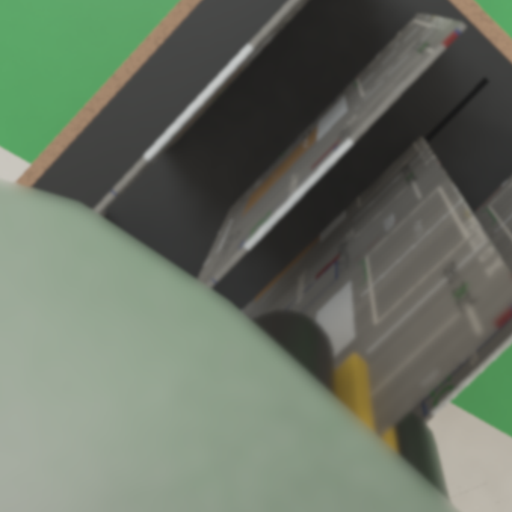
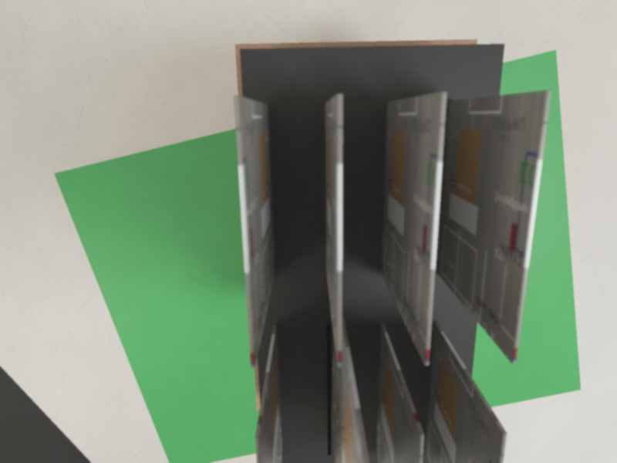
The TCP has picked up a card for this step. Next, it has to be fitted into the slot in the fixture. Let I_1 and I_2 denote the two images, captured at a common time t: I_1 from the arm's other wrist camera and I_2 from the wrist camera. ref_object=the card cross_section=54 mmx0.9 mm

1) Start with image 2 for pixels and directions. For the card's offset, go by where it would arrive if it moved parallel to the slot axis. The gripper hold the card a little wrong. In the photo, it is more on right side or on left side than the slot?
Right side
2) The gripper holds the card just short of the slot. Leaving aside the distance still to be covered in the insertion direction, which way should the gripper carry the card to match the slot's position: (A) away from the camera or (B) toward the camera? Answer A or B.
A
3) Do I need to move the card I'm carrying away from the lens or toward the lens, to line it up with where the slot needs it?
I need to move it away from the lens.
